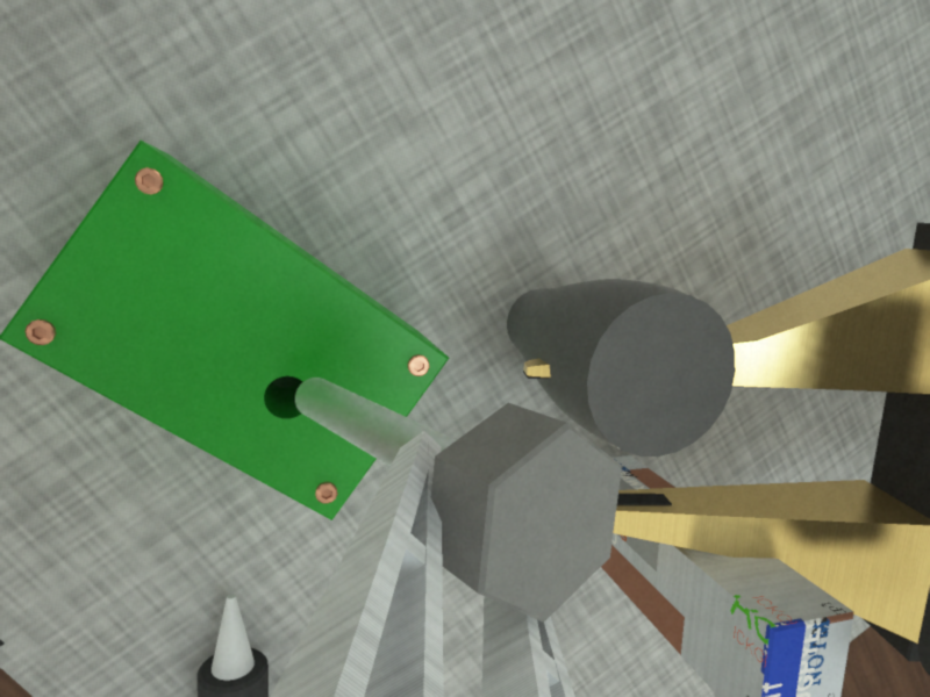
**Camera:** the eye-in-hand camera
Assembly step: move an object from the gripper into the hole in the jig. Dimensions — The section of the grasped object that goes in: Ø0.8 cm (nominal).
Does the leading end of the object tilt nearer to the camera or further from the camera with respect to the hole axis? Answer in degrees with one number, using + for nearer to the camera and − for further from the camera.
-0.1

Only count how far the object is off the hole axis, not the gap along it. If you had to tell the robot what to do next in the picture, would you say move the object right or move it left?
I'd say move it left.

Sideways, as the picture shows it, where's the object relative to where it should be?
Too far right

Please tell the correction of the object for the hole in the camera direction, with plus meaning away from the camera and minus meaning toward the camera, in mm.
+3.1 mm

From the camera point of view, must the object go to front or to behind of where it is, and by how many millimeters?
To behind, 3.1 mm

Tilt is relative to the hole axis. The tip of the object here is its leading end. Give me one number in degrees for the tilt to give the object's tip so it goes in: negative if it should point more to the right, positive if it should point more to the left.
-19.6°

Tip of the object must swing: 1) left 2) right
2

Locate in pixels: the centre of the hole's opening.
(287, 397)

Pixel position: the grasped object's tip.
(312, 396)

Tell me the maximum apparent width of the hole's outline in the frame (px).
46

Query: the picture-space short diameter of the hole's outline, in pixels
43

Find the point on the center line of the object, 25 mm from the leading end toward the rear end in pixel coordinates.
(370, 426)

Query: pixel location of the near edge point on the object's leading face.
(310, 381)

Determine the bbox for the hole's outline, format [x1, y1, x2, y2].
[263, 376, 310, 418]

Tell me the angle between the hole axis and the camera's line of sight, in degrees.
16.1

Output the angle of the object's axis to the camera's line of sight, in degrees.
26.1

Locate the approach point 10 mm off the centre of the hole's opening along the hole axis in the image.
(288, 411)

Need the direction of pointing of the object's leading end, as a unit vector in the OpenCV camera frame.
[-0.59, -0.15, 0.80]

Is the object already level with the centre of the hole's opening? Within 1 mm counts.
No

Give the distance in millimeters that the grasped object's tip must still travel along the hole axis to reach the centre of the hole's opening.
12.1 mm

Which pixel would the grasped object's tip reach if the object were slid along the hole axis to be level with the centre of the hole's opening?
(309, 380)

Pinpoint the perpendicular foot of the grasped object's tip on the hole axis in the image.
(288, 414)

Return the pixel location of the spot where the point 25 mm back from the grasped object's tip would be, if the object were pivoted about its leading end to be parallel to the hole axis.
(321, 437)
